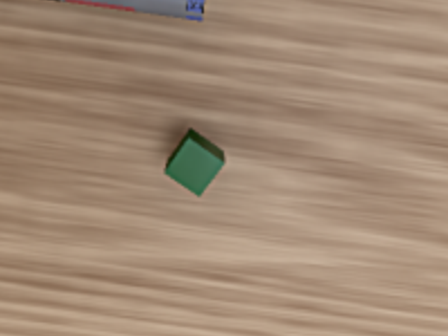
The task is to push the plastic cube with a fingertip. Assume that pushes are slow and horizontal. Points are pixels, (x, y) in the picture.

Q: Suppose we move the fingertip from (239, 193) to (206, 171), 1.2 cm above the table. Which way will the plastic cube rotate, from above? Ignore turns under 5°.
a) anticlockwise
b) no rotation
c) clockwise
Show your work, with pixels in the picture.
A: In the picture, it goes mostly left.
The center of mass is at (194, 161).
The push's line passes through the center of mass.
Pushing left, through the center of mass, slides it with almost no turn.
Answer: b
